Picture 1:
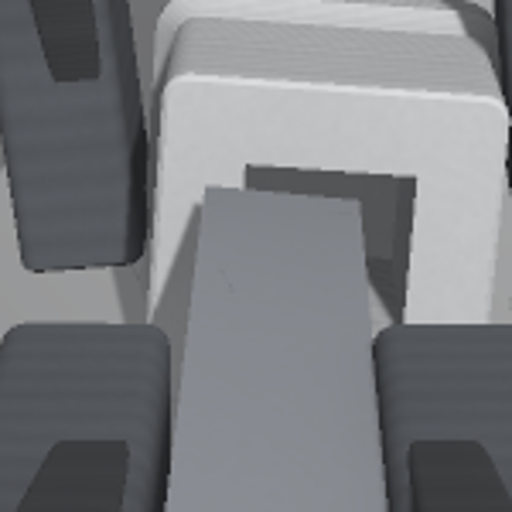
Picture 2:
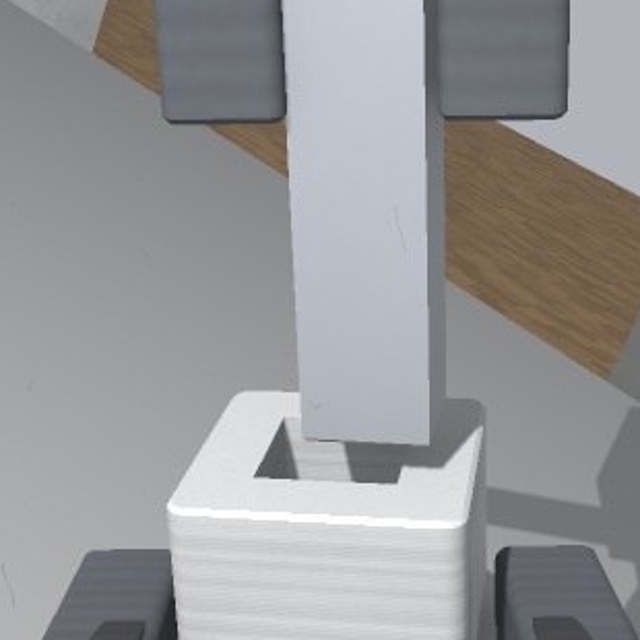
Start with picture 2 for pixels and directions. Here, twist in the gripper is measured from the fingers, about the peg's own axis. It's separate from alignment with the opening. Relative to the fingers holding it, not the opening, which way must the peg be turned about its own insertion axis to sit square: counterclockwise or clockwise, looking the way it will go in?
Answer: Counterclockwise

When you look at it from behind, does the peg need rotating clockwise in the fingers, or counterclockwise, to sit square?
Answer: counterclockwise

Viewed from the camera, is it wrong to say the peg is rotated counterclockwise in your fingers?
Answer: Yes

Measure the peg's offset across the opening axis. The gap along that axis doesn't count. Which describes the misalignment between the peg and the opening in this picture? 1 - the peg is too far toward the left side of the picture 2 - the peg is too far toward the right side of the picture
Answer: 2

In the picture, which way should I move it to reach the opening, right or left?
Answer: left
